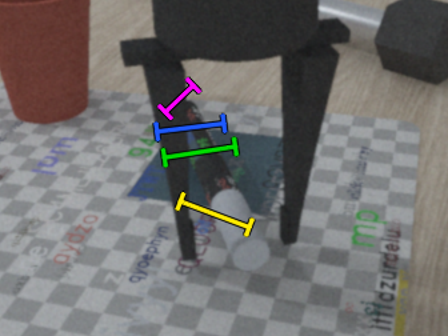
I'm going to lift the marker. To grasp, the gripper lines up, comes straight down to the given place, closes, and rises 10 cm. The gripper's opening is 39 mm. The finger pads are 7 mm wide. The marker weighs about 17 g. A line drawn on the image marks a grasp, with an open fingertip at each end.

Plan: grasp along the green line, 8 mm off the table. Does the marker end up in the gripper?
Yes
